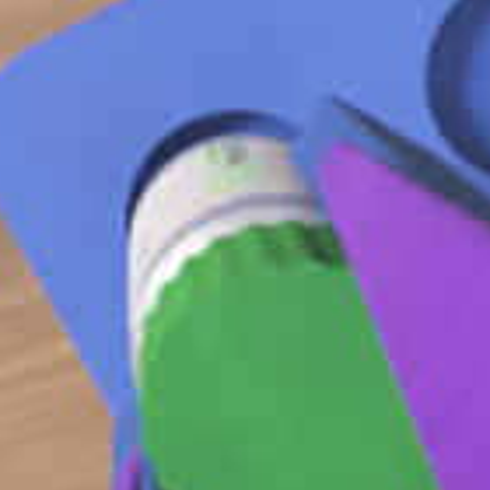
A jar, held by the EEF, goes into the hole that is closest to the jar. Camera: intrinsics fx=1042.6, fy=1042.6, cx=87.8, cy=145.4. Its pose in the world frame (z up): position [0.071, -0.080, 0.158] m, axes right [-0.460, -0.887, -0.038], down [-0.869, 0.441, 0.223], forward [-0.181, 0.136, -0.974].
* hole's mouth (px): x=235, y=217
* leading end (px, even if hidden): x=242, y=240
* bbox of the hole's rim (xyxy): [126, 110, 346, 319]
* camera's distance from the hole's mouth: 15.2 cm
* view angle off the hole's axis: 18°
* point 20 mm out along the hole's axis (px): x=251, y=263
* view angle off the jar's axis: 19°
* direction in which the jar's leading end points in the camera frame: [0.04, -0.22, 0.97]
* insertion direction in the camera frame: [0.04, -0.22, 0.97]
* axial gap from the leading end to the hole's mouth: 11 mm
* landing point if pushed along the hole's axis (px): x=234, y=216
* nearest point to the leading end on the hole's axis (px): x=244, y=242

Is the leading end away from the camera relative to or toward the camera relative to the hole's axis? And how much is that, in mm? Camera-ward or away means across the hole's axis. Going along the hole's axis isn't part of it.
0 mm

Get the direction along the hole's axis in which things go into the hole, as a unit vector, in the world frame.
[0.00, 0.00, -1.00]

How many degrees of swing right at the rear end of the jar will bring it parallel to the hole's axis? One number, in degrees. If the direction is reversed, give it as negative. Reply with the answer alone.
0

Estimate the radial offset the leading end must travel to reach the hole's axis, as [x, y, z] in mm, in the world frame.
[-0.3, -0.1, 0.0]

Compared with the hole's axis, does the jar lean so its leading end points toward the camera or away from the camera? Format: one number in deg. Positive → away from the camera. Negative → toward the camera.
0

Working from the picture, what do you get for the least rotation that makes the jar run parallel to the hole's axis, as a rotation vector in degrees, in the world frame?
[0, 0, 0]
